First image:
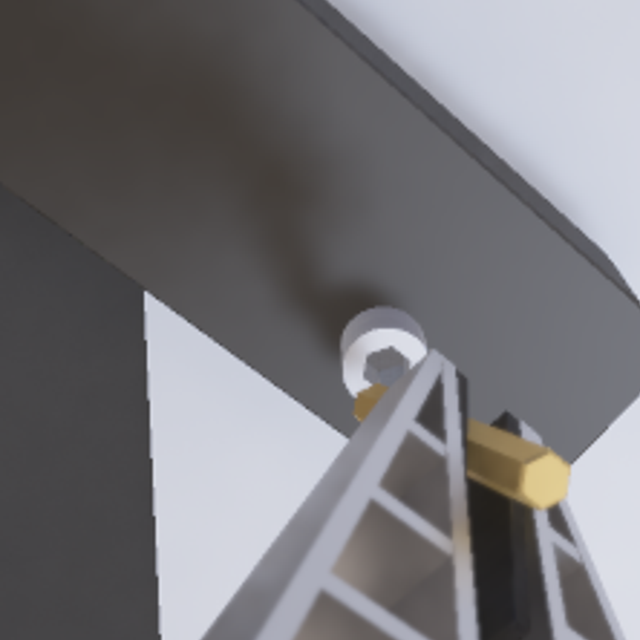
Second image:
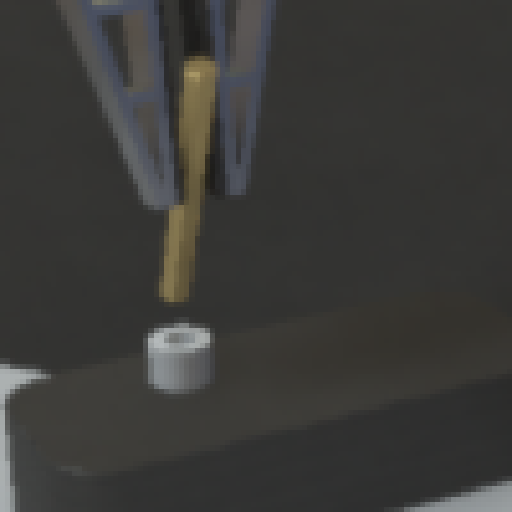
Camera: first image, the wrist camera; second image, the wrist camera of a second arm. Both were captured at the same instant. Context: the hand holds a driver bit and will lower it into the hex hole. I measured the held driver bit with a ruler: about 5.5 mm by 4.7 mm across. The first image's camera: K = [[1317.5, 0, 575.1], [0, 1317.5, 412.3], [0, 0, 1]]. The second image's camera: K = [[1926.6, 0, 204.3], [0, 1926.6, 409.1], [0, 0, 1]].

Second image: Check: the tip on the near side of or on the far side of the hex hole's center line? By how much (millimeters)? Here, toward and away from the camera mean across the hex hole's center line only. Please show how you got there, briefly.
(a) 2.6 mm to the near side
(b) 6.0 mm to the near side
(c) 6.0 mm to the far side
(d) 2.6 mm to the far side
The second image: tip at (175, 294), hex hole at (179, 338)
The first image: tip at (373, 405), hex hole at (386, 369)
Let g be the gap along the axis, d the offset away from the second image's camera, and s the offset to the right in the second image
s ≈ -0.4 mm
In the second image it looks 7.8 mm out along the axis: 0.91 g + 0.42 d = 7.8
In the first image it looks -2.3 mm across the axis (right is positive): -0.95 d - 0.32 s = -2.3
Solving: g = 7.4 mm, d = 2.6 mm
Final answer: d
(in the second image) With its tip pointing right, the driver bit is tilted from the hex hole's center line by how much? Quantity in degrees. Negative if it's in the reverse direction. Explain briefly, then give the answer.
Tip at (175, 294)
30 mm back along its center line: (191, 160)
If it were straight, that would be at (166, 128)
The difference has a component of 22.9 px right
At about 6.1 px/mm, that's 22.9 / 6.1 = 3.8 mm
Its tail end leans asin(3.8 / 30) = 7° that way, so its tip points left
Final answer: -7
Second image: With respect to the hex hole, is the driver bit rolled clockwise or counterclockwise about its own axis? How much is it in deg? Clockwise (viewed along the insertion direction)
clockwise, 1°
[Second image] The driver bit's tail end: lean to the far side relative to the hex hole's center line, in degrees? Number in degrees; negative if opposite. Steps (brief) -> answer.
If it were straight, the driver bit would be seen about 67° from end-on
It's seen about 47° from end-on
Its tail end leans 67 - 47 = 20° to the near side, so its tip points to the far side
Final answer: -20
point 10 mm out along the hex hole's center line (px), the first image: (392, 402)
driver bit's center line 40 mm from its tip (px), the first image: (506, 463)
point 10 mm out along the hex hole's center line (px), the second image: (176, 285)
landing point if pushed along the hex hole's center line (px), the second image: (177, 332)
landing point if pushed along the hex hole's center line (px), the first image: (370, 380)
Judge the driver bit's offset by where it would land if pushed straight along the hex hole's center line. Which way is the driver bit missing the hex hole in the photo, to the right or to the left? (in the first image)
It's missing it to the left.
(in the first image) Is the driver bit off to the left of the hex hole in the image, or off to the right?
It's off to the left.
